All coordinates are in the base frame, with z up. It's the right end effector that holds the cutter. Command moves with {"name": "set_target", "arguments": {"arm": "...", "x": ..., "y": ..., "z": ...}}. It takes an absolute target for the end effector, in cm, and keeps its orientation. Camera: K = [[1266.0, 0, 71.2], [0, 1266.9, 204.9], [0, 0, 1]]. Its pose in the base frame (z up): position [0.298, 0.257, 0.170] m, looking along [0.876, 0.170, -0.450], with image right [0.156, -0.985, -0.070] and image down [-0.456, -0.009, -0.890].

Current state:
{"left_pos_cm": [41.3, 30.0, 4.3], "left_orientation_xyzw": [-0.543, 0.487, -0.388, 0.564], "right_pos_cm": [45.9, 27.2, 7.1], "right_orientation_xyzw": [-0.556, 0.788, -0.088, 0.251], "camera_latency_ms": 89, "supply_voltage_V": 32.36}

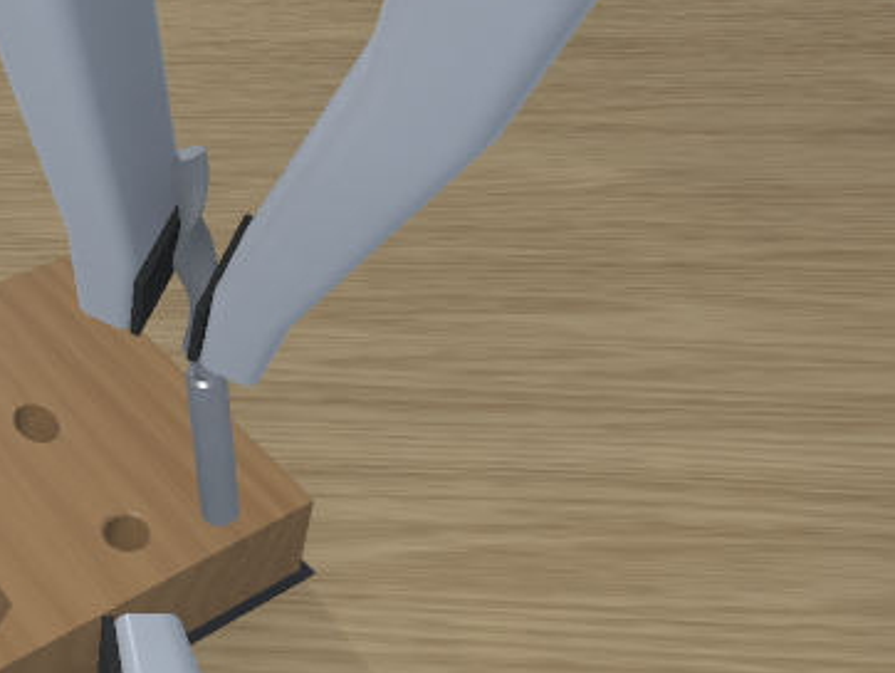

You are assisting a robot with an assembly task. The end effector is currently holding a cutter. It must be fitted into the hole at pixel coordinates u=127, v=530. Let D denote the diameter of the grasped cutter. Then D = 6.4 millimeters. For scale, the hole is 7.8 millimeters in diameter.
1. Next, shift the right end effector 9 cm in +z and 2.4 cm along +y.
{"name": "set_target", "arguments": {"arm": "right", "x": 45.9, "y": 29.6, "z": 16.1}}
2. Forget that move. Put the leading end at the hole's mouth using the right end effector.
{"name": "set_target", "arguments": {"arm": "right", "x": 46.1, "y": 28.8, "z": 6.5}}
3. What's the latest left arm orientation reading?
[-0.543, 0.487, -0.388, 0.564]
